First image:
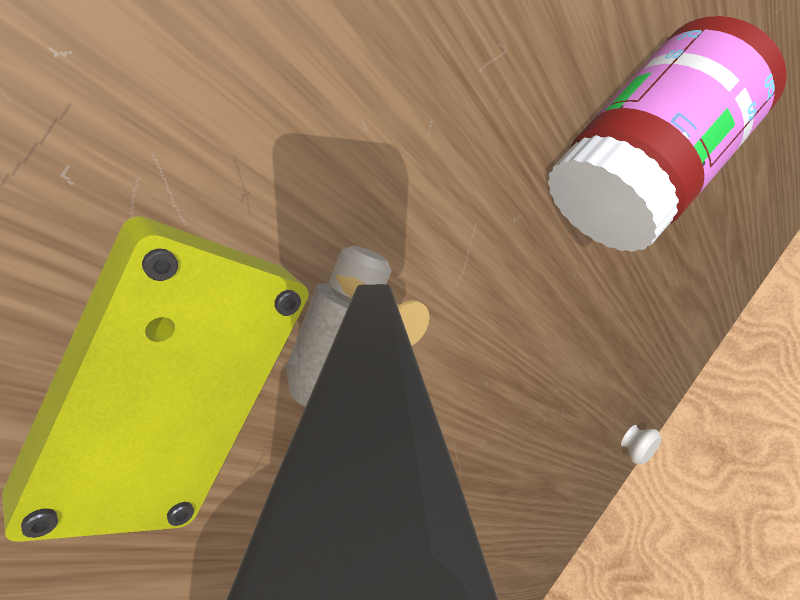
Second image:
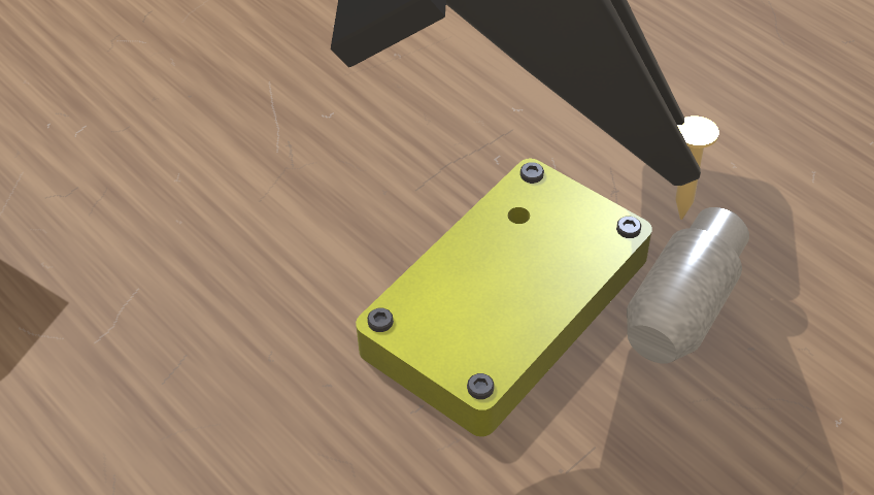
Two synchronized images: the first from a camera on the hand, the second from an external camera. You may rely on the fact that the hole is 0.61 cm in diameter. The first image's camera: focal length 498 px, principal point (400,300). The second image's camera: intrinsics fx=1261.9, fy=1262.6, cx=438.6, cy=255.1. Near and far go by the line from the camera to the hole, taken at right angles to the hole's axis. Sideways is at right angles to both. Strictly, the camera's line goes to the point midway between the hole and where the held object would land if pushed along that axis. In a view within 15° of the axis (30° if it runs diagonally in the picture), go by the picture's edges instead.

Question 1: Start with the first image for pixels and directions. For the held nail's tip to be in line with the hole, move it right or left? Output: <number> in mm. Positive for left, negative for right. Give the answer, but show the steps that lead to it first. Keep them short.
Tip at (336,276), hole at (160,329)
Gap along the axis ≈ 1.3 mm
Pushed straight in, it lands at (334,274)
Its miss has a component of 162.5 px right
Scale that way ≈ 4.27 px/mm
Offset = 162.5 / 4.27 = 38.1 mm
=> 38.1
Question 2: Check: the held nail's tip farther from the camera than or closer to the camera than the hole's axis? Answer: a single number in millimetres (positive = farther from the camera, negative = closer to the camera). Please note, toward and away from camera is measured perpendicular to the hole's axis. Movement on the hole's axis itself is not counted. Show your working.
The first image: tip at (336,276), hole at (160,329)
The second image: tip at (681,218), hole at (518,215)
Let g be the gap along the axis, d the offset away from the first image's camera, and s the offset to the right in the first image
s ≈ 38.0 mm
In the first image it looks 7.8 mm out along the axis: 0.53 g + 0.81 d - 0.26 s = 7.8
In the second image it looks 1.2 mm out along the axis: 0.66 g - 0.66 d + 0.37 s = 1.2
Solving: g = 1.4 mm, d = 20.9 mm
=> 20.9
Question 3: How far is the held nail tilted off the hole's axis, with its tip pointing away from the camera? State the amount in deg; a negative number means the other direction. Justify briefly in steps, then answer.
Tip at (336,276)
30 mm back along its center line: (406,322)
If it were straight, that would be at (406,329)
The difference has a component of 5.2 px closer to the camera
At about 3.1 px/mm, that's 5.2 / 3.1 = 1.7 mm
Its back end leans asin(1.7 / 30) = 3° that way, so its tip points farther from the camera
=> 3
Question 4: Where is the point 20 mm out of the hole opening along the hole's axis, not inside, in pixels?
(188,378)
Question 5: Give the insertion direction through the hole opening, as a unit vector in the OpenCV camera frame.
[-0.60, -0.42, 0.68]
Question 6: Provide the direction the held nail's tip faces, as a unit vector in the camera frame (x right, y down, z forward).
[-0.59, -0.37, 0.71]
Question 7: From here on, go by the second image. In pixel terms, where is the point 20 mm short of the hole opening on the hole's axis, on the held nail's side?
(521,164)
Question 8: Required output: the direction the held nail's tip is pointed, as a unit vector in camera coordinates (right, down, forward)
[0.02, 0.68, 0.73]
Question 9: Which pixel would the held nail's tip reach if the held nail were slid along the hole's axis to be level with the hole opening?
(680,221)
